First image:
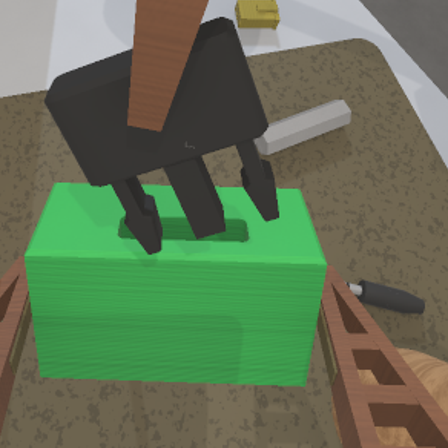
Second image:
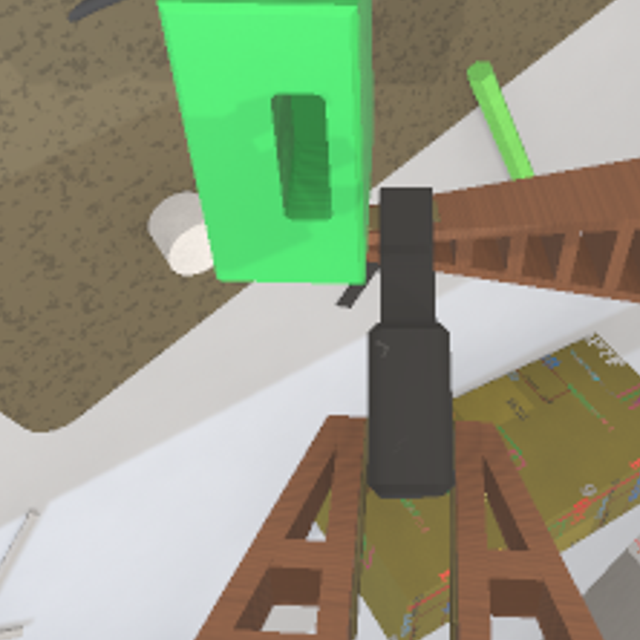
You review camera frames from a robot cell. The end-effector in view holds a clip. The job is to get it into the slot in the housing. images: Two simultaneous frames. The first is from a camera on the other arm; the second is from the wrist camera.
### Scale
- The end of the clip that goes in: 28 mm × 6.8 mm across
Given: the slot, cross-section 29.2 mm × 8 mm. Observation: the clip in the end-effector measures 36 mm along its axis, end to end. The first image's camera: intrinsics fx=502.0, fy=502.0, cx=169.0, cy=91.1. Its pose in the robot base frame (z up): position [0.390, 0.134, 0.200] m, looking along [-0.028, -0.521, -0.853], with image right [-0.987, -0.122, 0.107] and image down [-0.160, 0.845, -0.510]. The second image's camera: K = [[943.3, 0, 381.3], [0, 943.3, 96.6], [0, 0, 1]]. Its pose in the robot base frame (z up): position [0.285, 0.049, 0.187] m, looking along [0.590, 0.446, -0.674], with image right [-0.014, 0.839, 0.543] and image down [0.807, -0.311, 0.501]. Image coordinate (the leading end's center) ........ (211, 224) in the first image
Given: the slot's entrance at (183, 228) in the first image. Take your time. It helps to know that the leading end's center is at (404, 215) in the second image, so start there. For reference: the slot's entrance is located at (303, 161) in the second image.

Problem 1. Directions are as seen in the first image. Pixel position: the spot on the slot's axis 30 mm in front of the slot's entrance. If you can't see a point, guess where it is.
(186, 109)
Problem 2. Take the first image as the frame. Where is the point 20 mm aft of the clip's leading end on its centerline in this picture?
(172, 138)
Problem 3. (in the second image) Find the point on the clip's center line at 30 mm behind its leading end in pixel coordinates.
(408, 443)
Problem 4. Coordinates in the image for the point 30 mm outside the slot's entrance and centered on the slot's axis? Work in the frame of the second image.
(282, 332)
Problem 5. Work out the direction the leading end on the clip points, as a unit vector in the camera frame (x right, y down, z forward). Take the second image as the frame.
[-0.01, -0.92, 0.40]
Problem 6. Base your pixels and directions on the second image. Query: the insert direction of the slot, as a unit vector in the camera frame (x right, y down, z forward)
[0.03, -0.70, 0.71]
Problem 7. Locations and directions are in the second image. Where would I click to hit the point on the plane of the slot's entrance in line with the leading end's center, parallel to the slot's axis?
(406, 142)
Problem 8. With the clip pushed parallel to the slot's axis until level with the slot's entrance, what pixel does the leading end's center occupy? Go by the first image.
(207, 281)
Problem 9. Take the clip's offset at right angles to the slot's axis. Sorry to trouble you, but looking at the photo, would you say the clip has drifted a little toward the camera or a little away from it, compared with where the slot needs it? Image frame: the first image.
toward
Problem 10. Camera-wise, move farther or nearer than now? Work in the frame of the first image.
Farther
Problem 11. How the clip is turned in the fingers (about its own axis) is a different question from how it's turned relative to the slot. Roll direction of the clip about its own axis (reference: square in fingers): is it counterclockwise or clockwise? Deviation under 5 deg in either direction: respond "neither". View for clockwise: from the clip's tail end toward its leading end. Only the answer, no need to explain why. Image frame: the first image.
neither
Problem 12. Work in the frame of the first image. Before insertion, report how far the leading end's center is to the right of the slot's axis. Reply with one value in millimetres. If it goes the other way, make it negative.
+5.7
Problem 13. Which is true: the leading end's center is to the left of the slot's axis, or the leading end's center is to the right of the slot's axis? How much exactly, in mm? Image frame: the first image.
Right, 5.7 mm
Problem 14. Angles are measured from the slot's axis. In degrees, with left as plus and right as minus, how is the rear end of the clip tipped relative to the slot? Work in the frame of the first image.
+22°
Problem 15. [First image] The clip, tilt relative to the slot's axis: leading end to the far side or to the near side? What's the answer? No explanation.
Far side
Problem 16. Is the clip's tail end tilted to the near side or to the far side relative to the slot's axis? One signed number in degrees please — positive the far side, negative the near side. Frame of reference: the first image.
-3
